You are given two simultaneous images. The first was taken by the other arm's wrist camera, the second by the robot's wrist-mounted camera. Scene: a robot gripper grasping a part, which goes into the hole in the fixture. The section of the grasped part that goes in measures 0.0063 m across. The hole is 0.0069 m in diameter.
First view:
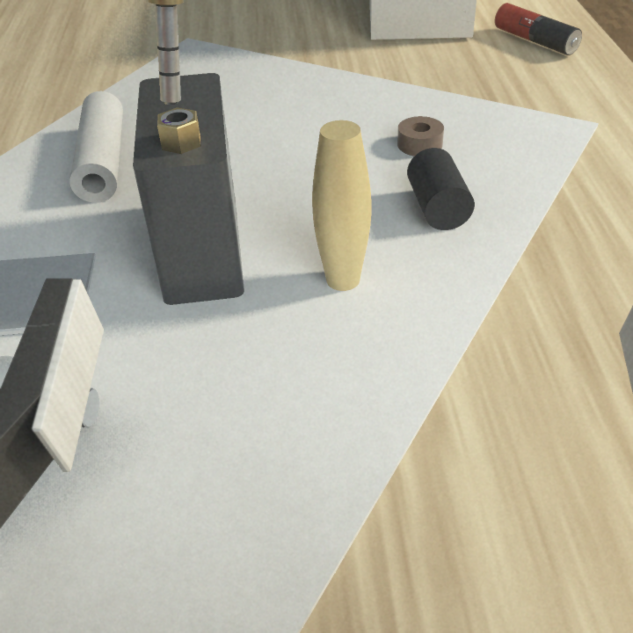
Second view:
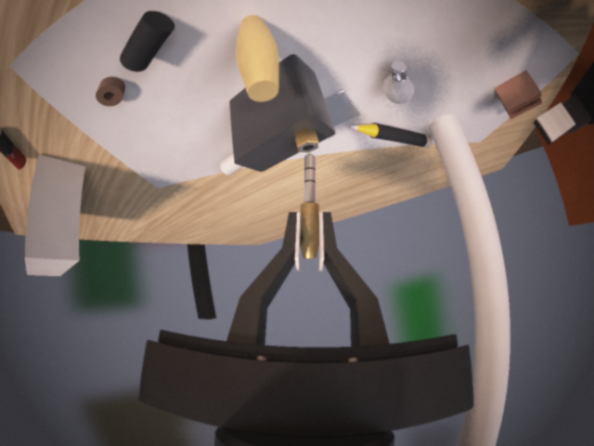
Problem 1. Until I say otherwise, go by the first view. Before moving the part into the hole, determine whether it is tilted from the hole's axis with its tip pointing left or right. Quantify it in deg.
7.0° left
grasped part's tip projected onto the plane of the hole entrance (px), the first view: (173, 116)
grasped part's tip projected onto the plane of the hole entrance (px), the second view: (308, 148)
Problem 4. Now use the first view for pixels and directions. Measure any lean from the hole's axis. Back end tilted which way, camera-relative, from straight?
Away from the camera.
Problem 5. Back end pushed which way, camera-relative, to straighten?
Toward the camera.
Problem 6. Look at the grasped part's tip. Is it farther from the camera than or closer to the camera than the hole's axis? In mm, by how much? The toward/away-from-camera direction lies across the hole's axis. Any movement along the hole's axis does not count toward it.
0.9 mm farther
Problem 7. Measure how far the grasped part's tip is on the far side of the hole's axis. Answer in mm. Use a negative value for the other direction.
+0.9
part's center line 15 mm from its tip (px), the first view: (168, 53)
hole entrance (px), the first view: (176, 117)
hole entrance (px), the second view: (308, 147)
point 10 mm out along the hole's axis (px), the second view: (311, 162)
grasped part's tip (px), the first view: (170, 102)
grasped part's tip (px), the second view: (309, 155)
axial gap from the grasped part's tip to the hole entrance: 4.7 mm
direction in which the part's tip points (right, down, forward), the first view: [-0.05, 0.85, 0.52]
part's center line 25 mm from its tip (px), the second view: (309, 196)
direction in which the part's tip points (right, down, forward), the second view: [0.02, -0.98, 0.20]
